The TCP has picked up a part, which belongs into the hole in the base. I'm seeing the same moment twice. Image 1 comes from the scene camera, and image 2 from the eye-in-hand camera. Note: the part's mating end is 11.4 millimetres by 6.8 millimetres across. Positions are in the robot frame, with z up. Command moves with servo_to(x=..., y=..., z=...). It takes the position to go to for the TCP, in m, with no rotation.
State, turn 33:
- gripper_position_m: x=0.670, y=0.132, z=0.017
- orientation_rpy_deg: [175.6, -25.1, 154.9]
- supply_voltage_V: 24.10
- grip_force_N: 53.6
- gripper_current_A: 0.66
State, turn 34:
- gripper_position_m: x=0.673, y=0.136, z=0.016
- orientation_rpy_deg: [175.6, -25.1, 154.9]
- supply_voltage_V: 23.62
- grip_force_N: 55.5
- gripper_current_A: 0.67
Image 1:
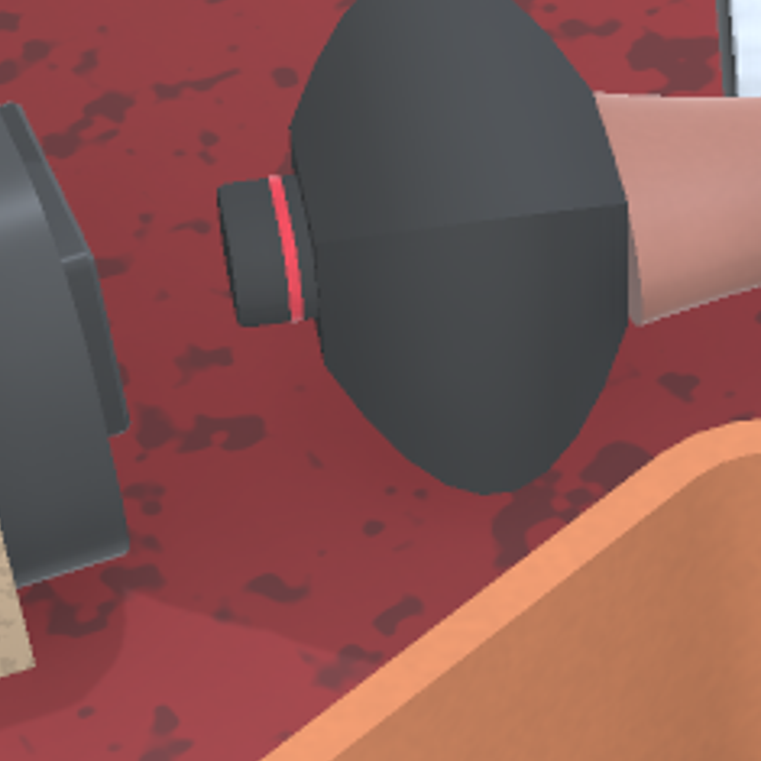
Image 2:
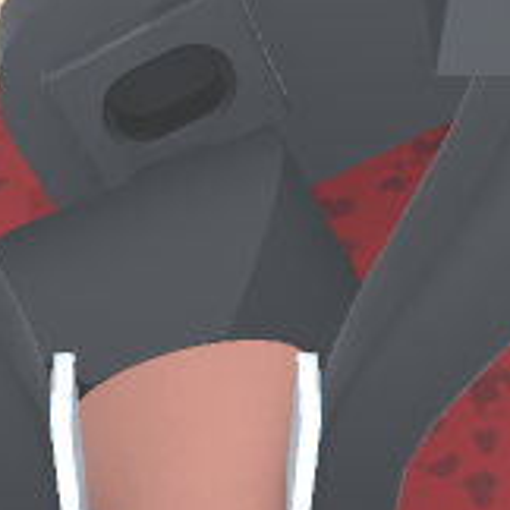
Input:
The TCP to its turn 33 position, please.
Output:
servo_to(x=0.670, y=0.132, z=0.017)
